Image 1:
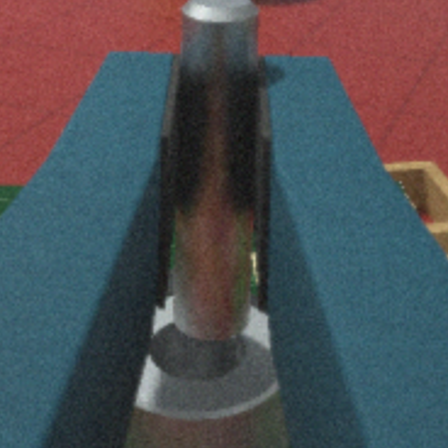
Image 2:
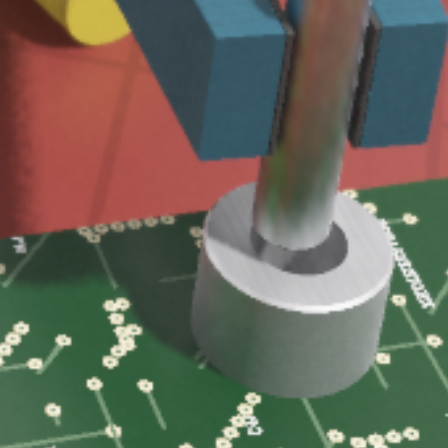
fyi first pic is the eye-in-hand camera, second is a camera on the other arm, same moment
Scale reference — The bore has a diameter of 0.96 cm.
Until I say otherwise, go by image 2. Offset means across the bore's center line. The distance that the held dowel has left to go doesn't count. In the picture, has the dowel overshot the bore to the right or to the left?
It has overshot to the left.
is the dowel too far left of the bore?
yes
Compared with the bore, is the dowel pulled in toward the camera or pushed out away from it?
Pulled in
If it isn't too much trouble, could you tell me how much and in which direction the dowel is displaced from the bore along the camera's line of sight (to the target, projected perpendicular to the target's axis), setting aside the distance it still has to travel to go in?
0.9 mm toward the camera
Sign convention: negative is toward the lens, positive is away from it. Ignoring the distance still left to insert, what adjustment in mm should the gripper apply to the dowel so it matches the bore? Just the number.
0.9
